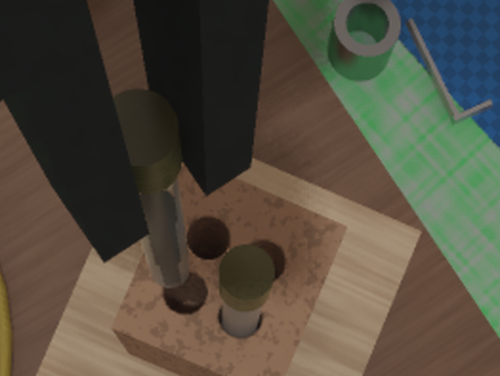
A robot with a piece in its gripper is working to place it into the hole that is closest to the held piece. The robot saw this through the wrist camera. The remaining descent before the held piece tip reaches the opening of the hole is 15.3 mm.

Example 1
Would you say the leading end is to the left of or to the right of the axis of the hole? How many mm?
Left, 4 mm
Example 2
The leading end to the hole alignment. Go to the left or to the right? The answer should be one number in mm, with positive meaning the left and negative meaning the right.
-4
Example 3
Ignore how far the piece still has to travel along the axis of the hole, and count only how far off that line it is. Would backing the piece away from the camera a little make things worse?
Yes
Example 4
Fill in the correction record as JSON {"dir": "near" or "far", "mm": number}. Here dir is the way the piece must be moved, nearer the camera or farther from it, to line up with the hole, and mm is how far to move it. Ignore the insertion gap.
{"dir": "near", "mm": 5}
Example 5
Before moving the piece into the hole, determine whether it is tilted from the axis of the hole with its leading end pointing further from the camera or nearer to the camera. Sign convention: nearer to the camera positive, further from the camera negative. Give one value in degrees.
0
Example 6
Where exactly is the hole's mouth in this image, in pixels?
x=184, y=292
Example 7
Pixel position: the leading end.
x=169, y=269
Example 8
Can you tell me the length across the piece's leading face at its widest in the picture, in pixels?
36 px
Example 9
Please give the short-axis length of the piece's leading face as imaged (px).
35 px
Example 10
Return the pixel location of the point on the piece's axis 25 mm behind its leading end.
x=164, y=245
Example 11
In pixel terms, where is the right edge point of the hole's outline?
x=206, y=288
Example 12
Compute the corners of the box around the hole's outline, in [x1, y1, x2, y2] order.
[162, 270, 206, 313]
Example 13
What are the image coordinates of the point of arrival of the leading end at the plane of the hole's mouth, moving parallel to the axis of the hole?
x=172, y=281
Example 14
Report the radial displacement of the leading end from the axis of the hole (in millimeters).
6 mm
